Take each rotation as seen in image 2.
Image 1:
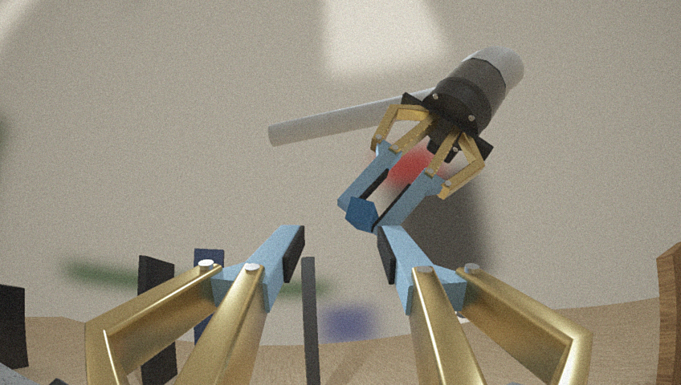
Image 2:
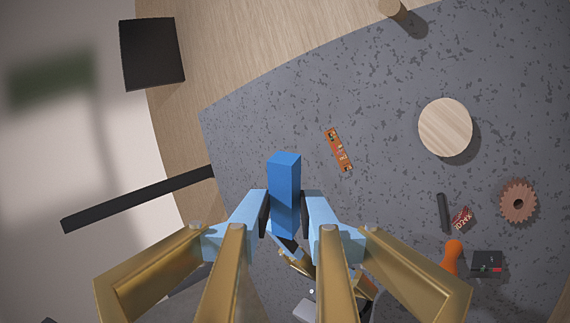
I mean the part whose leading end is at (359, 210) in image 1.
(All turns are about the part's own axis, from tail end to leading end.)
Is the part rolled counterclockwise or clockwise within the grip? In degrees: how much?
22° clockwise
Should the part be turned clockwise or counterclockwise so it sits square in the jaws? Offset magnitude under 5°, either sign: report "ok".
Counterclockwise
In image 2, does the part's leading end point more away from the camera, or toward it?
Away
